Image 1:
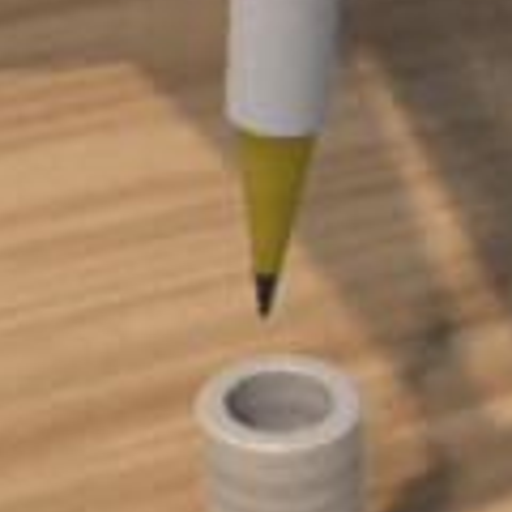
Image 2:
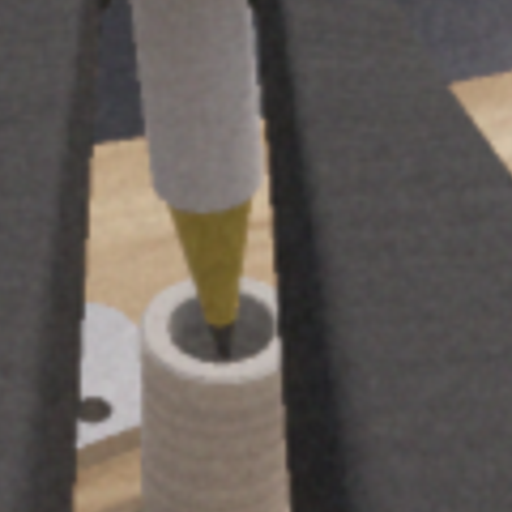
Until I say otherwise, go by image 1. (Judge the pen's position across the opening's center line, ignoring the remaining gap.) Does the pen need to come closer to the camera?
Yes.
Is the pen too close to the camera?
No.
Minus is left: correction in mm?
1.2 mm
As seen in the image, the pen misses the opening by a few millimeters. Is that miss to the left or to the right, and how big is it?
To the left, 1.2 mm
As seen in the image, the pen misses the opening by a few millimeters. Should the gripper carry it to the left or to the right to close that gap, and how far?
To the right, 1.2 mm
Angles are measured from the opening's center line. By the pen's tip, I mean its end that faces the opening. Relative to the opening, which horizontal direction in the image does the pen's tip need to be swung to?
Right
